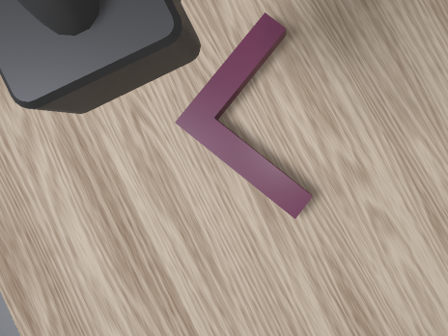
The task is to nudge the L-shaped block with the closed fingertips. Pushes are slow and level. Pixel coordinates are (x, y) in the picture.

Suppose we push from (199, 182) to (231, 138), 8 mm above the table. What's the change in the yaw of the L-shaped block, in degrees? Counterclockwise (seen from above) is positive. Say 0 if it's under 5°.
0

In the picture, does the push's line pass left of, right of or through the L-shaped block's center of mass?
Through it

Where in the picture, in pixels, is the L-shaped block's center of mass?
(243, 118)
